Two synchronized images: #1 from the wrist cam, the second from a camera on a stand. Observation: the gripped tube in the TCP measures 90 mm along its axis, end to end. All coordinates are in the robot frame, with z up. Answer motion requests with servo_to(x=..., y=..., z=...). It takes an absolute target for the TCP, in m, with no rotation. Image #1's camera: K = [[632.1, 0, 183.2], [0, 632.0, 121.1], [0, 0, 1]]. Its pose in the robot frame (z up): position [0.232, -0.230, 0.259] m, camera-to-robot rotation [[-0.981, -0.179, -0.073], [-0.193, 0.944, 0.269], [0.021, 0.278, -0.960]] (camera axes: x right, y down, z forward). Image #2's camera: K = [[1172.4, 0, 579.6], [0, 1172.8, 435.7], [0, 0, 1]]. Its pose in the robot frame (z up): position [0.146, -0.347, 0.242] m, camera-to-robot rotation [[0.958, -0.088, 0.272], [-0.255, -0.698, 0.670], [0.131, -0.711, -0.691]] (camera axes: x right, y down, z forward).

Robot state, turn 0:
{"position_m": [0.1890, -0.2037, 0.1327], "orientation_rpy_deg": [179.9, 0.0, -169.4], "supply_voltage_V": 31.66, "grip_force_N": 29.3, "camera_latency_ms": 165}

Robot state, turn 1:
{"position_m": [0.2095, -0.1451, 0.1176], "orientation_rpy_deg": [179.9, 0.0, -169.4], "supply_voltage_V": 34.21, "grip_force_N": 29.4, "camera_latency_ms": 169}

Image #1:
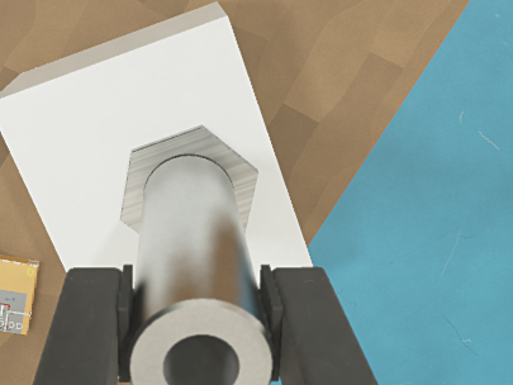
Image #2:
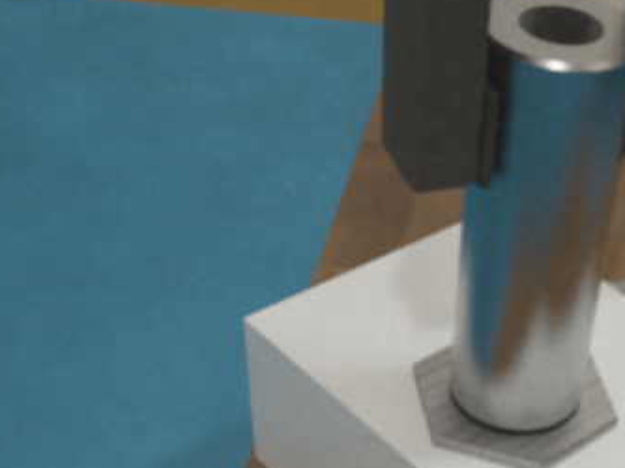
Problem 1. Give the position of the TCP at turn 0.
[0.1890, -0.2037, 0.1327]

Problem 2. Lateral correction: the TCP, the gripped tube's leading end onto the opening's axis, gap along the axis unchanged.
servo_to(x=0.2094, y=-0.1451, z=0.1176)
